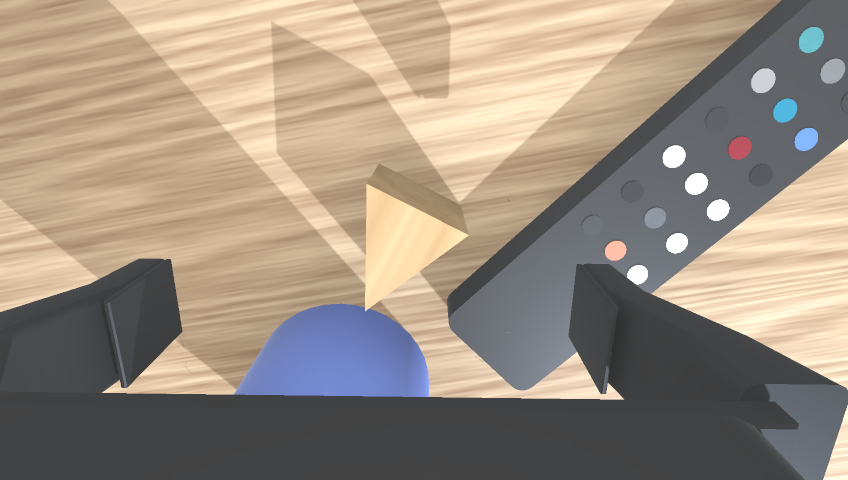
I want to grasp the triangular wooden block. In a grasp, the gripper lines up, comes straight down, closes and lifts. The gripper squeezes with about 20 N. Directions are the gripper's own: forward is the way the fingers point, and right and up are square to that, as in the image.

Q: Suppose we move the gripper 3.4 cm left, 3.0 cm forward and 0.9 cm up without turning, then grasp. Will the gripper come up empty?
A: Yes

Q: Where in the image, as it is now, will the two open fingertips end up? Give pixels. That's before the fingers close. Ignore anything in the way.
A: (113, 229) and (442, 233)
